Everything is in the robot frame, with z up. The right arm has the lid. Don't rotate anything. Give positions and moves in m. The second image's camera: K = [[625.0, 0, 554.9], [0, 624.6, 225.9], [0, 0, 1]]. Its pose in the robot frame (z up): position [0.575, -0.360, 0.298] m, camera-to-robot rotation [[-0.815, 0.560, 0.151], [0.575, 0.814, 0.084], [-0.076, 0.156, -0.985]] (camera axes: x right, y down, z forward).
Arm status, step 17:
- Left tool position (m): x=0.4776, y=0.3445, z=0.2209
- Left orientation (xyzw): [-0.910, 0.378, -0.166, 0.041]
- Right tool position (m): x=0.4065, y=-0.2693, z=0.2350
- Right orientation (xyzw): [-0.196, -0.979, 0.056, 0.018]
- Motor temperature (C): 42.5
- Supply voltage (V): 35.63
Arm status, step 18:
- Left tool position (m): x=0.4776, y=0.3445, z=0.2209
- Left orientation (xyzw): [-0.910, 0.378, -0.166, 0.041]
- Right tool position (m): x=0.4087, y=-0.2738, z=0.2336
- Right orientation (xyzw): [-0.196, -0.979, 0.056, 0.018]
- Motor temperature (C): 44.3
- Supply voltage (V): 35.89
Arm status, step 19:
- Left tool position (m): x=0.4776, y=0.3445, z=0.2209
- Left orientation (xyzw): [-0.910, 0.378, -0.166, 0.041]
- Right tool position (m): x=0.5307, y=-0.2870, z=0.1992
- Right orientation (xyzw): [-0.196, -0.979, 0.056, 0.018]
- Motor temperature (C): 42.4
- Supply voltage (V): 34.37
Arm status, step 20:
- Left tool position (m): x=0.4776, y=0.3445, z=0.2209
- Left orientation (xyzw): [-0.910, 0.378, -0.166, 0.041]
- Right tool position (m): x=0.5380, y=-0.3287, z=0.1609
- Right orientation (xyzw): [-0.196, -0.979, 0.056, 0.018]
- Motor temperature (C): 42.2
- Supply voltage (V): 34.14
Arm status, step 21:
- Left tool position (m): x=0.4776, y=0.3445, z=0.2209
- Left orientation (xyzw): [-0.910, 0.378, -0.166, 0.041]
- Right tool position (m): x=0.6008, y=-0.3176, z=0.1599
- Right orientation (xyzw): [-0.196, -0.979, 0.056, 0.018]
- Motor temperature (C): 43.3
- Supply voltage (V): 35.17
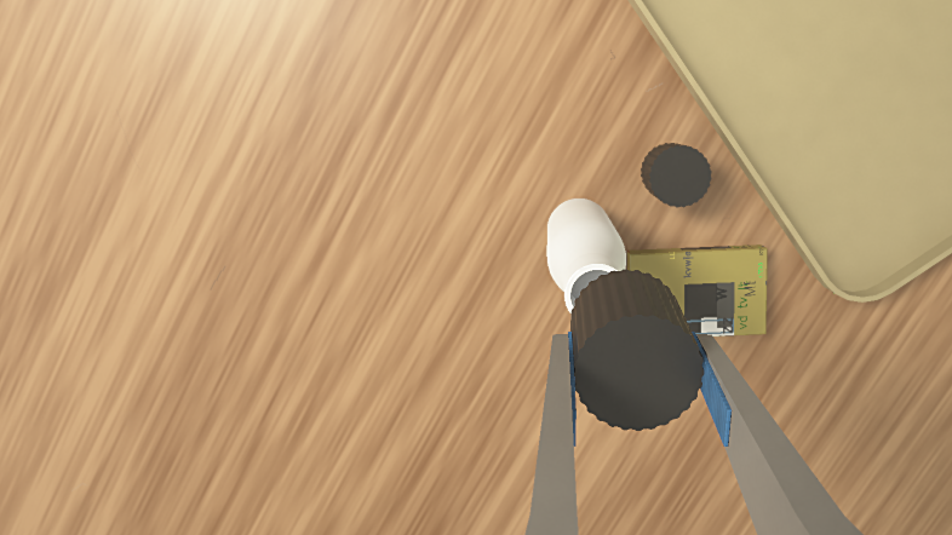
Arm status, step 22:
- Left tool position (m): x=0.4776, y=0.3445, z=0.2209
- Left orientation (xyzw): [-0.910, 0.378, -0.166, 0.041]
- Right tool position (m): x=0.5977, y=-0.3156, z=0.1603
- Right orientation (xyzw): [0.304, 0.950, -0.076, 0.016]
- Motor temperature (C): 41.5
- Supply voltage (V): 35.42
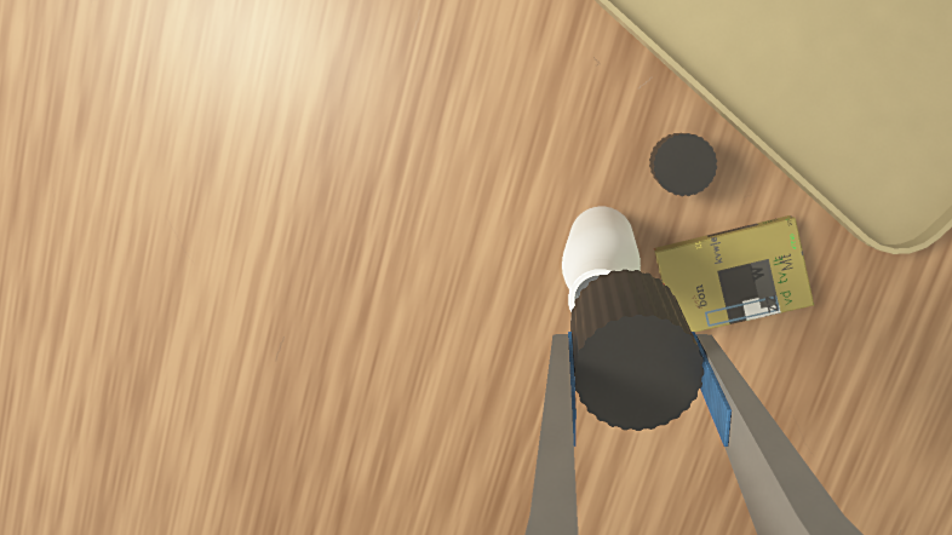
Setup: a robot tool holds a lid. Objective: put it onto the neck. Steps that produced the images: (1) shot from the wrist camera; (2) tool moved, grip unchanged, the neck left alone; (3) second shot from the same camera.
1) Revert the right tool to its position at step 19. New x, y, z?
x=0.5307, y=-0.2870, z=0.1992
